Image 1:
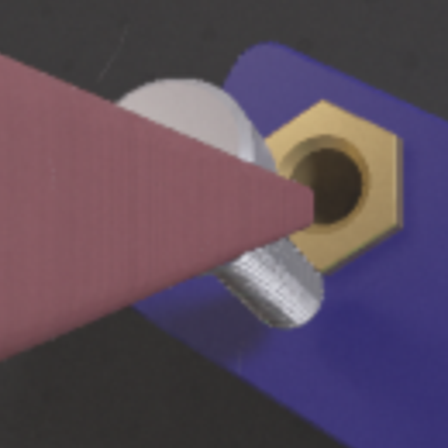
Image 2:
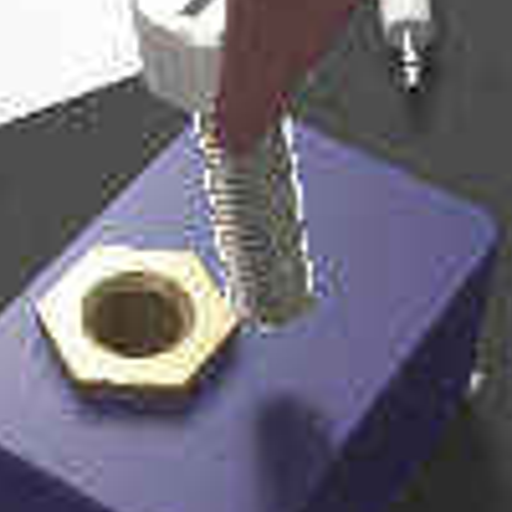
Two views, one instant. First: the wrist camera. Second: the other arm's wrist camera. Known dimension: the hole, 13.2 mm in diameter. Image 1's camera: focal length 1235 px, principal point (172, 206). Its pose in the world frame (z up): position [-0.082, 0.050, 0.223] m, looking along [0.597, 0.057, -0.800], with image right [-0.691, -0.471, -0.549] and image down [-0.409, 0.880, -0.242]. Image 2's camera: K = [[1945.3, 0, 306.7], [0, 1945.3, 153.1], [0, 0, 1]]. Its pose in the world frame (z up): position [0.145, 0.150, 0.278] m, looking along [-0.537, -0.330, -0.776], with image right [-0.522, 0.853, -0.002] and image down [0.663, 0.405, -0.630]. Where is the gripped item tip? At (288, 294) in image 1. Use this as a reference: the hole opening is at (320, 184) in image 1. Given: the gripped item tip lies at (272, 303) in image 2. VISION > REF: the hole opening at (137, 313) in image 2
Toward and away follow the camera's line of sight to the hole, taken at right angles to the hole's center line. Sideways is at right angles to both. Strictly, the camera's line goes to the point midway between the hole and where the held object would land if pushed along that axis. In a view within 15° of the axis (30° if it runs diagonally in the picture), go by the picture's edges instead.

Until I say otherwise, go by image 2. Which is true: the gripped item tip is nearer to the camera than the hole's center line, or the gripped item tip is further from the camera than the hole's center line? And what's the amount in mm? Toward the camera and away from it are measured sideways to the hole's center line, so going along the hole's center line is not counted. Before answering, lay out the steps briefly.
Image 2: leading end at (272, 303), hole at (137, 313)
Image 1: leading end at (288, 294), hole at (320, 184)
Let g be the gap along the axis, d the offset away from image 2's camera, and s the offset to the right in image 2
s ≈ 18.8 mm
In image 2 it looks 1.5 mm out along the axis: 0.65 g + 0.75 d - 0.04 s = 1.5
In image 1 it looks -4.3 mm out along the axis: 0.4 g - 0.77 d - 0.51 s = -4.3
Solving: g = 7.1 mm, d = -3.2 mm
Final answer: nearer, 3.2 mm
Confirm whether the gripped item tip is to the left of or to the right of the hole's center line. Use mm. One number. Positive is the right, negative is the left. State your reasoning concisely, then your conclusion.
Leading end at (272, 303), hole at (137, 313)
Gap along the axis ≈ 7.1 mm
Pushed straight in, it lands at (269, 336)
Its miss has a component of 132.6 px to the right
Scale that way ≈ 7.05 px/mm
Offset = 132.6 / 7.05 = 18.8 mm
Final answer: +18.8
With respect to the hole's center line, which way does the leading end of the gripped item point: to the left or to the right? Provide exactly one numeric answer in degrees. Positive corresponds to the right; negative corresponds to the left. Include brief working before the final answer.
Leading end at (272, 303)
20 mm back along its center line: (254, 195)
If it were straight, that would be at (280, 203)
The difference has a component of 26.2 px to the left
At about 7.55 px/mm, that's 26.2 / 7.55 = 3.5 mm
Its tail end leans asin(3.5 / 20) = 10° that way, so its leading end points to the right
Final answer: +10
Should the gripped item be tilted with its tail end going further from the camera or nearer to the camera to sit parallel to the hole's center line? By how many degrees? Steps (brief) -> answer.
Leading end at (272, 303)
20 mm back along its center line: (254, 195)
If it were straight, that would be at (280, 203)
The difference has a component of 9.1 px further from the camera
At about 5.4 px/mm, that's 9.1 / 5.4 = 1.7 mm
Its tail end leans asin(1.7 / 20) = 5° that way, so its leading end points nearer to the camera
Final answer: nearer, 5°
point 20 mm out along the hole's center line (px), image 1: (275, 158)
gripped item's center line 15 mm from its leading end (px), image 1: (259, 263)
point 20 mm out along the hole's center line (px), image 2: (138, 216)
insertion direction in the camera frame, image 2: [-0.07, 0.71, 0.70]
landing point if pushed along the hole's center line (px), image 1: (304, 299)
